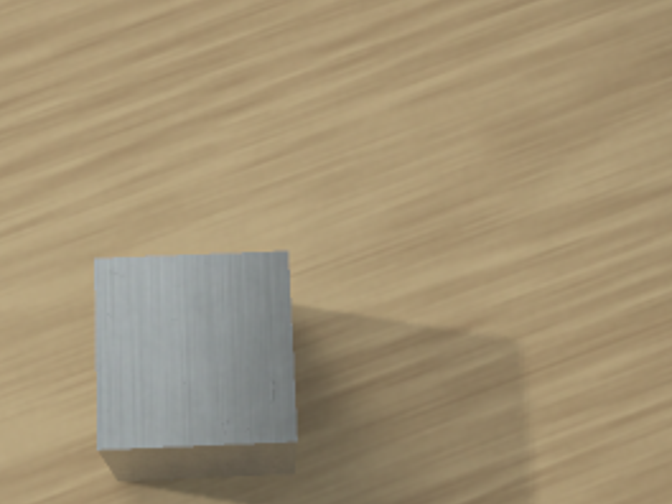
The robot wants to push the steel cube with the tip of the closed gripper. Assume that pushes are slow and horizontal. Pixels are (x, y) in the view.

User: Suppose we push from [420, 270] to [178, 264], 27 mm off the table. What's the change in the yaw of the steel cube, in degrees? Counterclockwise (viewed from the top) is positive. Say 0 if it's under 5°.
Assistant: 57

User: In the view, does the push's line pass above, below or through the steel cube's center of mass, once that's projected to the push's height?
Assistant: Above it

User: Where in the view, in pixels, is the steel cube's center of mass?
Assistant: [199, 371]

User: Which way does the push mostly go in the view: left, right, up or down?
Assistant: left
